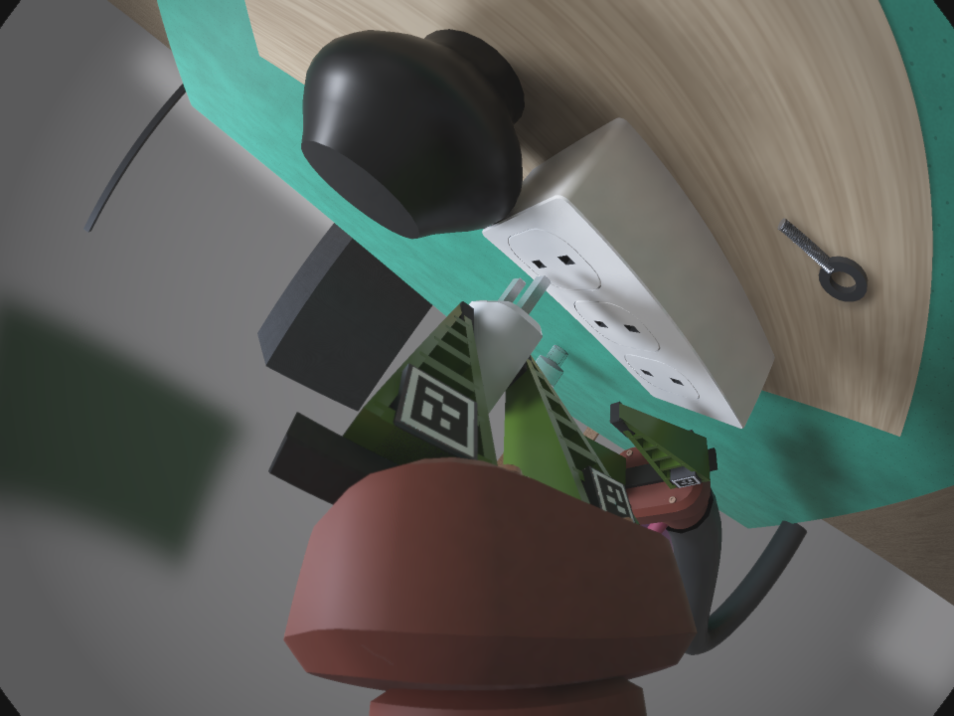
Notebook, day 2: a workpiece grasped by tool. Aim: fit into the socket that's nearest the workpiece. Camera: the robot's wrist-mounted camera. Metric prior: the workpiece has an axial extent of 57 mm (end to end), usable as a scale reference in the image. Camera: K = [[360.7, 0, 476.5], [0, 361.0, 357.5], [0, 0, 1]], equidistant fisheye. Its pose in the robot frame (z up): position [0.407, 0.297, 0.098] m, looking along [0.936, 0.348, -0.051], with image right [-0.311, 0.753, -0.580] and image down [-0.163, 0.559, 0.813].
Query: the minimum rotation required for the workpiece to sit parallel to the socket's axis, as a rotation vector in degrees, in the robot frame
[0, 0, 0]

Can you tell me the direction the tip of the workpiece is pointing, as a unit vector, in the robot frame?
[0.01, 0.00, -1.00]

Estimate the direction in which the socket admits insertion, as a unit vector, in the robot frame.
[0.00, 0.00, -1.00]

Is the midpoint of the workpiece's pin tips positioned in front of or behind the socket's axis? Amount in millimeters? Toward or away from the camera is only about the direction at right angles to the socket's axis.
8 mm behind

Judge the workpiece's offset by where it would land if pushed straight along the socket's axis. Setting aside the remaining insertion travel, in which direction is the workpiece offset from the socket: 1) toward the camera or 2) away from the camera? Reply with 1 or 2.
2

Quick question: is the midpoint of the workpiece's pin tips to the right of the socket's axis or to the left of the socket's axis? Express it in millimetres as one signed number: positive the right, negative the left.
-3

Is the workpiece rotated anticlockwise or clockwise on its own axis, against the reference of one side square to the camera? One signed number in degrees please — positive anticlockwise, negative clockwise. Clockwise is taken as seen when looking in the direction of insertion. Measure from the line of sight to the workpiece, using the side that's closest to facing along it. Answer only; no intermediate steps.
-20

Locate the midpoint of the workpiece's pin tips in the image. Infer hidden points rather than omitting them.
(531, 279)

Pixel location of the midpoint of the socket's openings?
(551, 262)

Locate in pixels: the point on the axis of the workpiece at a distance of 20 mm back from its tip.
(504, 317)

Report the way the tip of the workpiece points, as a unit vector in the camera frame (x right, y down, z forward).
[0.58, -0.81, 0.06]

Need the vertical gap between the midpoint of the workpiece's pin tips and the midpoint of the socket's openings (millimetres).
8

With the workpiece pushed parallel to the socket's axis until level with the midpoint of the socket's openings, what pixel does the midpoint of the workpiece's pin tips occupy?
(542, 264)

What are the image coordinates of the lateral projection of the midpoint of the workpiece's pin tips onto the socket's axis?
(540, 278)
